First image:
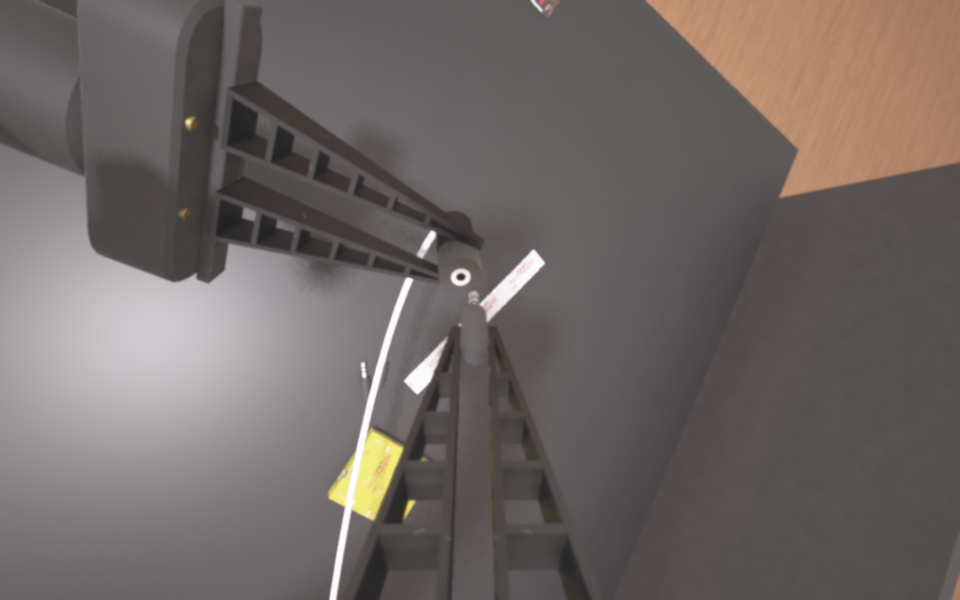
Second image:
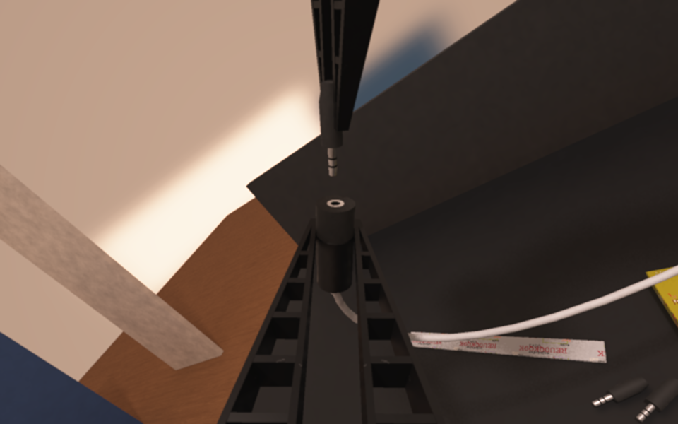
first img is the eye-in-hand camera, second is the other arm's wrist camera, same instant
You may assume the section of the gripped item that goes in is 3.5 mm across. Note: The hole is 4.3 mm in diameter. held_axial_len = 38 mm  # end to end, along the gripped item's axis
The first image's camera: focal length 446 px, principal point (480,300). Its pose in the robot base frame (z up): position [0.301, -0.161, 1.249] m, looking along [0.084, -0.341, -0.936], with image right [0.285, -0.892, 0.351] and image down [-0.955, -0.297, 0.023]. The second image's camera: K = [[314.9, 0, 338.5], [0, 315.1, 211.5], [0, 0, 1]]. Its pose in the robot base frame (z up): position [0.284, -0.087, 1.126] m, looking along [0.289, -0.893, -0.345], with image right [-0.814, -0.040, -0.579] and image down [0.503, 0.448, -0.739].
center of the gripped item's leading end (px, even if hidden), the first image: (473,294)
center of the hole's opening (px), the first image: (460,277)
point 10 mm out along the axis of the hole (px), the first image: (463,291)
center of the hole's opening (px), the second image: (335,203)
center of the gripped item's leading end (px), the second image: (333,175)
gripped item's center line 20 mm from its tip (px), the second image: (331,129)
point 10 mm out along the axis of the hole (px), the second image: (335,181)
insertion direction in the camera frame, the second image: [-0.01, 0.89, 0.45]
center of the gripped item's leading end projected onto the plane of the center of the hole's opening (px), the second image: (333,199)
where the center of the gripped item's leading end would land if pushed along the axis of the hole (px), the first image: (470,277)
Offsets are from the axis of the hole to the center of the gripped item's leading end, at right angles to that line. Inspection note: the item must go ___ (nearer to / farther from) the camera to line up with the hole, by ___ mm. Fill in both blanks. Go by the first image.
Nearer to, 1 mm
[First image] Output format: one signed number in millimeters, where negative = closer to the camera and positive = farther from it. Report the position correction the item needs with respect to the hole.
-1
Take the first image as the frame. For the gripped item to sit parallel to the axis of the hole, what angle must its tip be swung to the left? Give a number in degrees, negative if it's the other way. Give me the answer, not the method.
5
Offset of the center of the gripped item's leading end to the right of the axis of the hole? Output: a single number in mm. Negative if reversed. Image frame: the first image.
4
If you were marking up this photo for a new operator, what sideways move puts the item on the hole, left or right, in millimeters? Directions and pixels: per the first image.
Left, 4 mm
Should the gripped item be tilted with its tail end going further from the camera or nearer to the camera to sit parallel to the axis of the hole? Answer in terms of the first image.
further
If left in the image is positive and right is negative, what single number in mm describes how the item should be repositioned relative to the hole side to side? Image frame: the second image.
-1 mm
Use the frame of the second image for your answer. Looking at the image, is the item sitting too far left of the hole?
Yes
